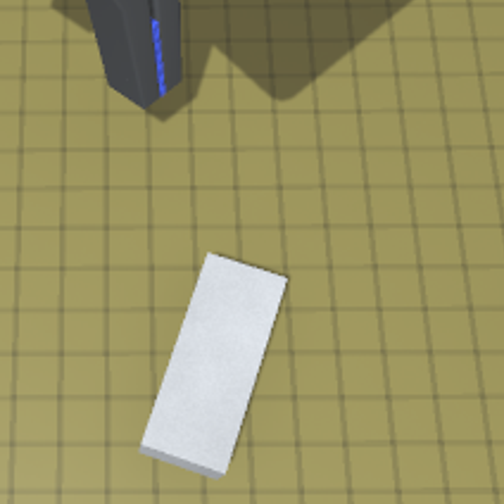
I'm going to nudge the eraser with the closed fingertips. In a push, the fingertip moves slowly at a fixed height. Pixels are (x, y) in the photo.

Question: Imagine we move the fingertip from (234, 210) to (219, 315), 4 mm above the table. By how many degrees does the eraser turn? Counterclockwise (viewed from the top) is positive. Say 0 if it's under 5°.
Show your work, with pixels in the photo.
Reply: In the photo, it goes mostly down.
The center of mass is at (212, 365).
The push's line passes through the center of mass.
Pushing down, through the center of mass, slides it with almost no turn.
Answer: 0
